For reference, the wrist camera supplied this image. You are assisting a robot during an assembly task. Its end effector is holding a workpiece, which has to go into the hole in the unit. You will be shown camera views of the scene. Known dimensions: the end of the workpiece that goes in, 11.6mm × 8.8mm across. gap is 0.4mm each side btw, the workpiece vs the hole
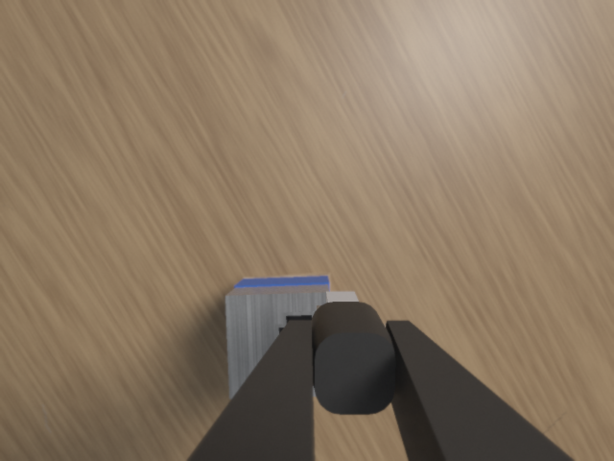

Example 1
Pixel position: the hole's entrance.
[299, 336]
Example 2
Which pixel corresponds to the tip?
[340, 315]
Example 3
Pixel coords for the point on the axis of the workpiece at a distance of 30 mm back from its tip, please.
[352, 365]
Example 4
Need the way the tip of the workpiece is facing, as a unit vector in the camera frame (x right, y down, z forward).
[0.00, -0.09, 1.00]
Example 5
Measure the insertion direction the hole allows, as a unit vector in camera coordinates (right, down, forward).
[0.02, -0.01, 1.00]
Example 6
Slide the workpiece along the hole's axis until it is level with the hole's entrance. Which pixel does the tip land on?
[335, 298]
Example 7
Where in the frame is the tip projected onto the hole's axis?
[295, 362]
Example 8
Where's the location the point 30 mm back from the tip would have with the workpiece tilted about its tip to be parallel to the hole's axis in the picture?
[348, 351]
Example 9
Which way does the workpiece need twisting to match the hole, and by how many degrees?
Counterclockwise, 2°
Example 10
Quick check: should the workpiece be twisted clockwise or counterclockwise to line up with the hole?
counterclockwise
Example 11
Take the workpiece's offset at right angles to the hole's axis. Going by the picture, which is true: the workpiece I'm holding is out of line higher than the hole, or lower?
higher
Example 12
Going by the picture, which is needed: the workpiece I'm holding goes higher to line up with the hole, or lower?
lower
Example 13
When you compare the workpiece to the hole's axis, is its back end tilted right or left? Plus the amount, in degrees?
Right, 1 deg
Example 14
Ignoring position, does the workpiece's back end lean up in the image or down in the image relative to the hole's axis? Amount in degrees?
Down, 5 deg
